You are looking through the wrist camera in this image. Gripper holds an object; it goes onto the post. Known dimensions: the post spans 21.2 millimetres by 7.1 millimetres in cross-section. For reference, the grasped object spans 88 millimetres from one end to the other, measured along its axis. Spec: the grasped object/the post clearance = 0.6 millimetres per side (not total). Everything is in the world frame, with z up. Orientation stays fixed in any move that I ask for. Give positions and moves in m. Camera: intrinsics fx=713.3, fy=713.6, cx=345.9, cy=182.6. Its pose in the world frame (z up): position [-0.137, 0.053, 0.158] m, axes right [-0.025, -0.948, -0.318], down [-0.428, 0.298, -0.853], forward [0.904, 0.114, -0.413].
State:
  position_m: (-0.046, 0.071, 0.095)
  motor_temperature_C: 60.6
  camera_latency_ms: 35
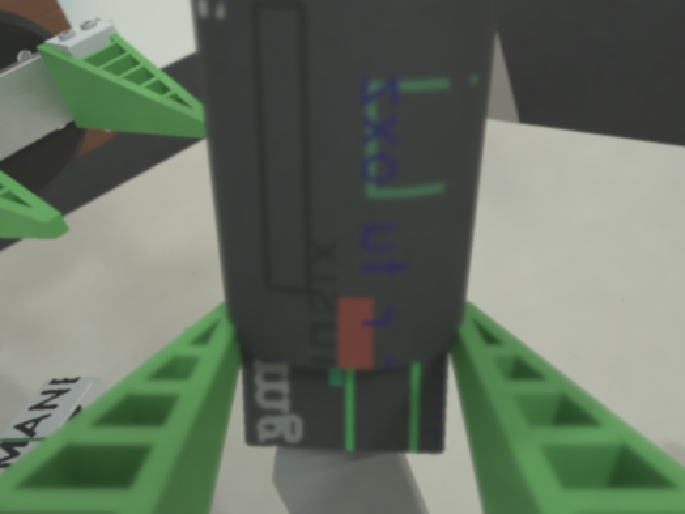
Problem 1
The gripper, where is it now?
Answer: (-0.046, 0.071, 0.095)
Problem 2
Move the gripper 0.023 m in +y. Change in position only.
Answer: (0.000, 0.023, 0.000)
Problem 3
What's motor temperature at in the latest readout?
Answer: 60.6 C
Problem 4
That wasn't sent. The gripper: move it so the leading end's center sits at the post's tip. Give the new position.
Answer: (-0.043, 0.076, 0.089)
